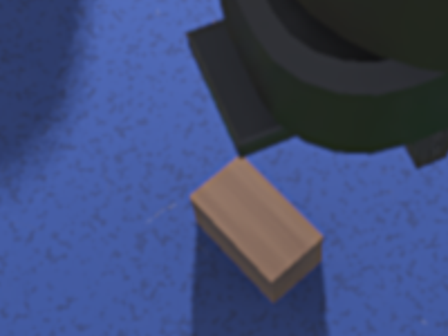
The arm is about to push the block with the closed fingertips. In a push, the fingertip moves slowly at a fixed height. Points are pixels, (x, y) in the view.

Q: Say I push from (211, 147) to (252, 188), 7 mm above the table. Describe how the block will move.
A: It slides, and turns clockwise by about 15° (seen from above).
